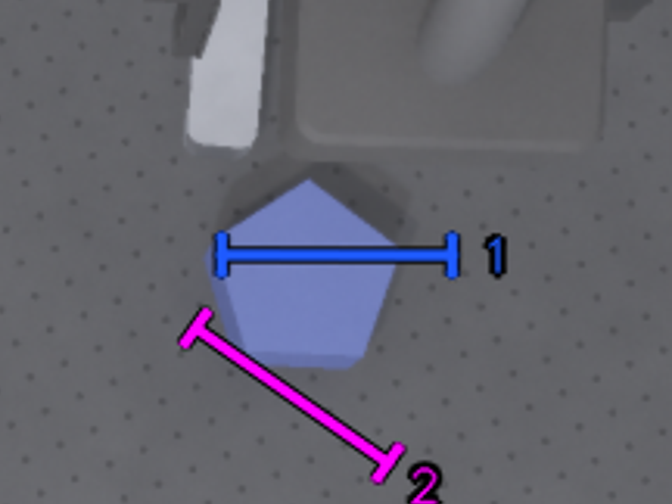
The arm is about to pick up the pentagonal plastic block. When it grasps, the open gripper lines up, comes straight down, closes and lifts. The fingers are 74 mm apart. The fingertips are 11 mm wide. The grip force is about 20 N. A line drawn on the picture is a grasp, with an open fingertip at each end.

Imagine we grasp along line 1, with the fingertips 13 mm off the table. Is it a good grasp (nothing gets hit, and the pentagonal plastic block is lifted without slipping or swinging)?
No.
